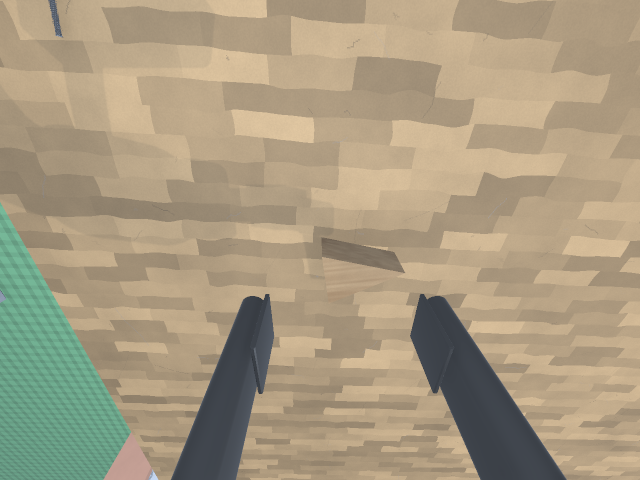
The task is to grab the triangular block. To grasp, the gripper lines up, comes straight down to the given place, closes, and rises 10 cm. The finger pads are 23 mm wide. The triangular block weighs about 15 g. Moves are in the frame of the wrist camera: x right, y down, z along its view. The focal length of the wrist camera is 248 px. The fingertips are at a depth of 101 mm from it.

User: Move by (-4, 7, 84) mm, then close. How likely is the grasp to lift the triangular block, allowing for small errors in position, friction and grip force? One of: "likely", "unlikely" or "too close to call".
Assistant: too close to call
